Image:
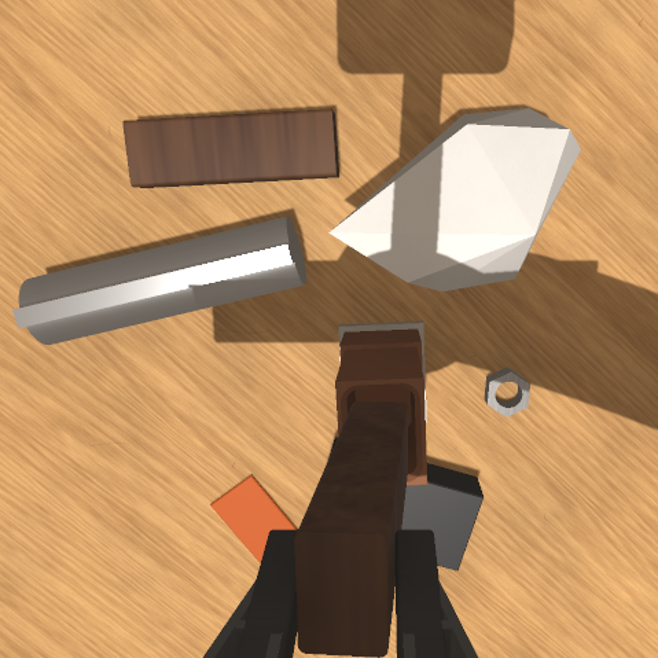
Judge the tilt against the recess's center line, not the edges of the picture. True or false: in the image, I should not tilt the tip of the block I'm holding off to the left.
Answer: False
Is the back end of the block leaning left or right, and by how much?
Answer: Left, 4.4°
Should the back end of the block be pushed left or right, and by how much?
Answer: Right, 4.4°
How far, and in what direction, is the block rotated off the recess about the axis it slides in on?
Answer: 2.5 degrees clockwise
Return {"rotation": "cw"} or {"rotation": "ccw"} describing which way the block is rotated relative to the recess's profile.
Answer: {"rotation": "cw"}
